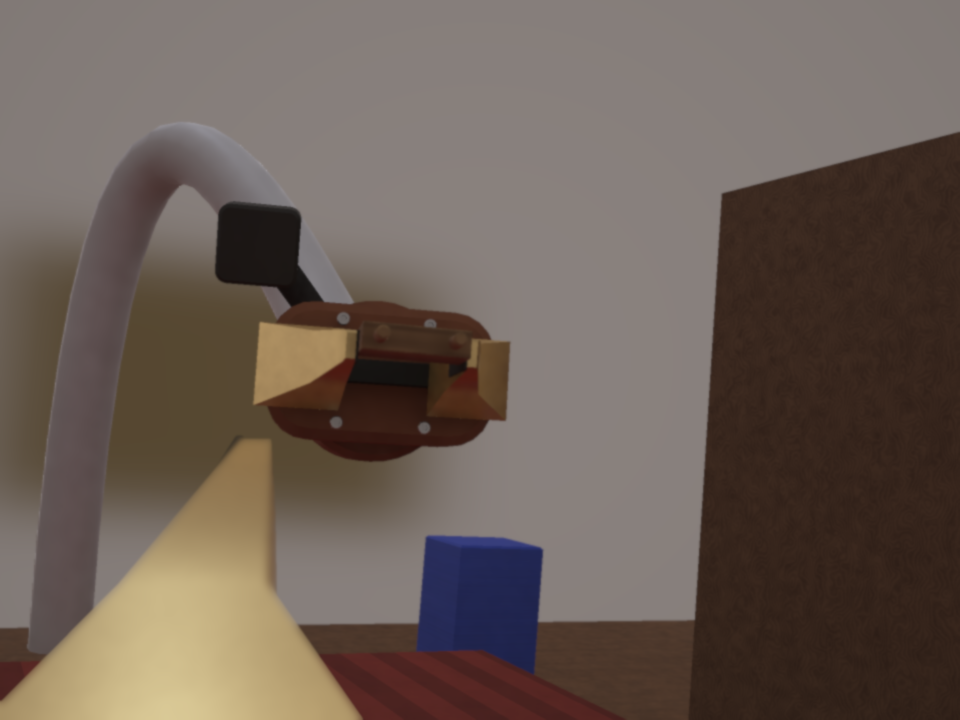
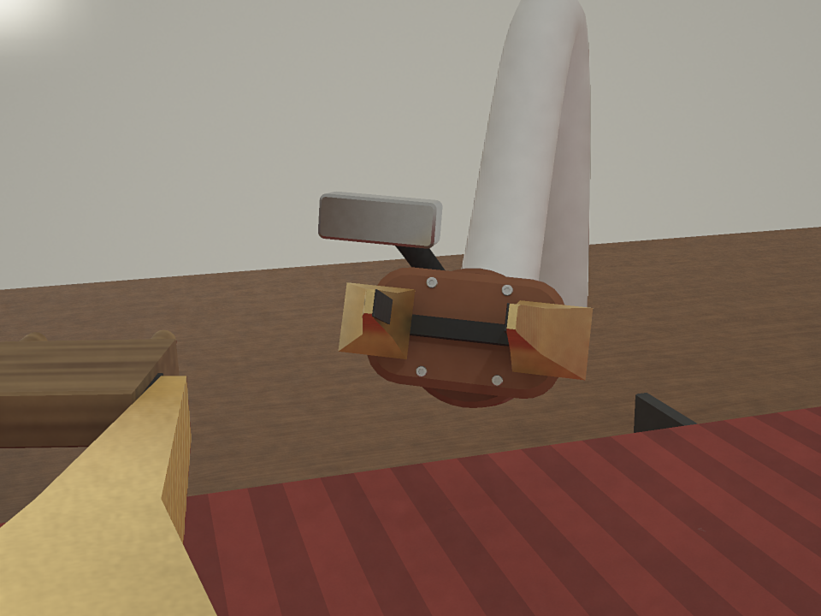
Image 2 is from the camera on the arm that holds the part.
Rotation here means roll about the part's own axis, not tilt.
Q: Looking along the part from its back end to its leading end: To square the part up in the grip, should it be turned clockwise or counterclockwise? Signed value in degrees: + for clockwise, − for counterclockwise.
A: +1

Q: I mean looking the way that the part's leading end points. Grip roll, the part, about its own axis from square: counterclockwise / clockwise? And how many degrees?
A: Counterclockwise, 1 degree

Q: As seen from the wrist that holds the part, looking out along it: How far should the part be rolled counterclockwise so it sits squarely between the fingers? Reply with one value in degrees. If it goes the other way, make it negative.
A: -1

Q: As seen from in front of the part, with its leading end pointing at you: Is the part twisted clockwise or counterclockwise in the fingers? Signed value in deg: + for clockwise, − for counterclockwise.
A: +1
